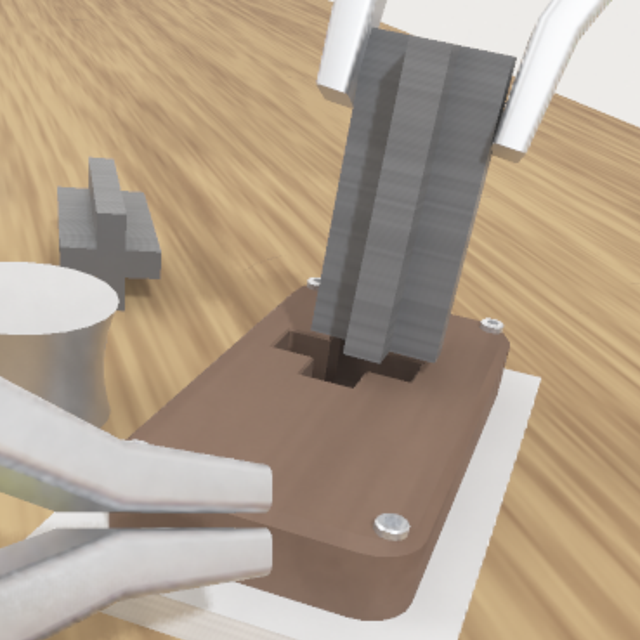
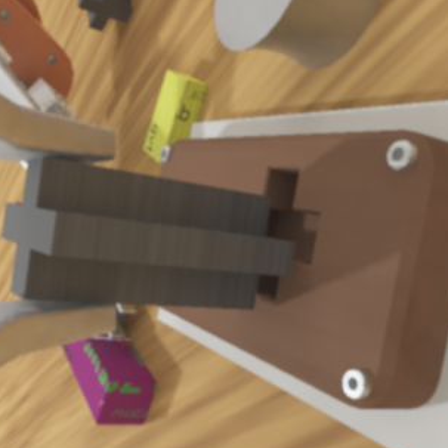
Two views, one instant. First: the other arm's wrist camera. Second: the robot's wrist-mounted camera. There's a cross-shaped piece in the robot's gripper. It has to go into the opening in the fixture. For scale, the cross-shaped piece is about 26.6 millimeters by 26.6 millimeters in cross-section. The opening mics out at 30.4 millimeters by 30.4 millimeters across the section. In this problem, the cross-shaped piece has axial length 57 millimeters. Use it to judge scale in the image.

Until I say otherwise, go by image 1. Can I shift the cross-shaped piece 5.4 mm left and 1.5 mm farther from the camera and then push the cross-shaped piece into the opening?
Not yet. Swing the cross-shaped piece's tail end 3° left and 6° closer to the camera, pivoting on its tip. Then make that move, and slide it straight in.
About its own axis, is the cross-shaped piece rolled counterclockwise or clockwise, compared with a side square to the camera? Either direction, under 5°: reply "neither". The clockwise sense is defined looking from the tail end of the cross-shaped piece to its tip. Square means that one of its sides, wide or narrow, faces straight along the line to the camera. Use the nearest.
Clockwise
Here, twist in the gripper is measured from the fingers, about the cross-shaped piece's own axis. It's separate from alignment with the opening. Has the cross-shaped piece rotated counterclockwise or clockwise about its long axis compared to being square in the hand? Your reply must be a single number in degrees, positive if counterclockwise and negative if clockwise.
-6
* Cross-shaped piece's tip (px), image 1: (375, 342)
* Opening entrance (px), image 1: (347, 354)
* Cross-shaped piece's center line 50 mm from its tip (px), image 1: (434, 82)
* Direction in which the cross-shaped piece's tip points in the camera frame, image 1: [-0.18, 0.87, 0.47]
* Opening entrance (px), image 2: (271, 231)
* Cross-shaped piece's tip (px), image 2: (251, 251)
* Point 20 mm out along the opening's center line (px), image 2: (200, 218)
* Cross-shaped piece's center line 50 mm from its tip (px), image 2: (58, 229)
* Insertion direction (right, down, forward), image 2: [0.89, 0.14, 0.43]
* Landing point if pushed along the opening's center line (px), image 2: (266, 253)
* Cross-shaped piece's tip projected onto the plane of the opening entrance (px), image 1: (372, 361)
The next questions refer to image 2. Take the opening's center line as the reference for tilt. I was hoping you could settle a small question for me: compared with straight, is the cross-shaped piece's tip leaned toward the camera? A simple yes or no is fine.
No
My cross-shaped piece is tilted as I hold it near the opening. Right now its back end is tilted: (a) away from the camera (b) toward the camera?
b
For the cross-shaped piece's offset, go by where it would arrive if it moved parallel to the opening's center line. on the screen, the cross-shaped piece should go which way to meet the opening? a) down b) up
b
